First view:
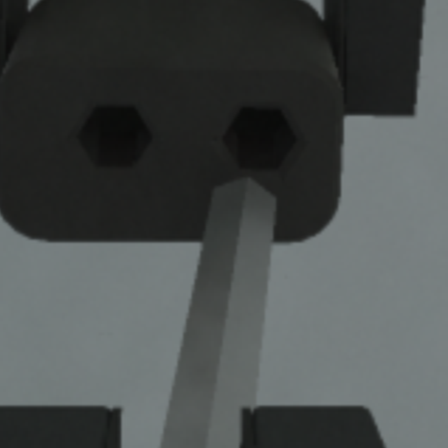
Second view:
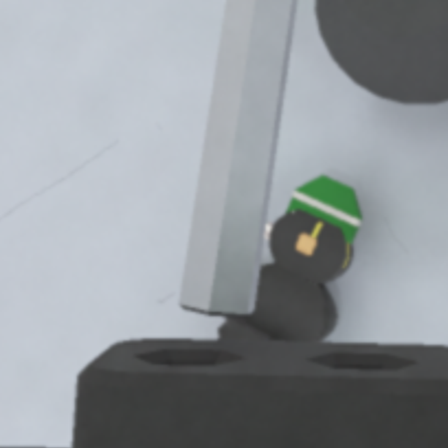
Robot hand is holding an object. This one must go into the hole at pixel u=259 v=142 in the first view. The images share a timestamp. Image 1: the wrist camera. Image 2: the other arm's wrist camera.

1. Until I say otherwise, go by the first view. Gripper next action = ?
Swing the object's back end 5.9 degrees to the right, pivoting on its tip. Turn it 23.3 degrees clockwise, as seen from its back end. Move the object 0.002 m to the right and 0.006 m toward the viewer. Then slide it straight in.
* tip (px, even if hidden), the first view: (242, 207)
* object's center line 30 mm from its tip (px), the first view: (216, 378)
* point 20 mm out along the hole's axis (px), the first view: (269, 235)
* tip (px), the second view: (216, 312)
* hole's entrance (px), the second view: (189, 356)
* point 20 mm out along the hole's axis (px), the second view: (201, 136)
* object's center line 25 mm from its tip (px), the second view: (253, 61)
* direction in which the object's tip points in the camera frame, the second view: [-0.13, 0.97, -0.20]
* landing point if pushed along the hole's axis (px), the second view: (214, 347)
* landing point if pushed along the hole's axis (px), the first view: (242, 193)
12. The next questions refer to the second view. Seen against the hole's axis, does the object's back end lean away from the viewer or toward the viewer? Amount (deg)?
toward, 0.8 degrees
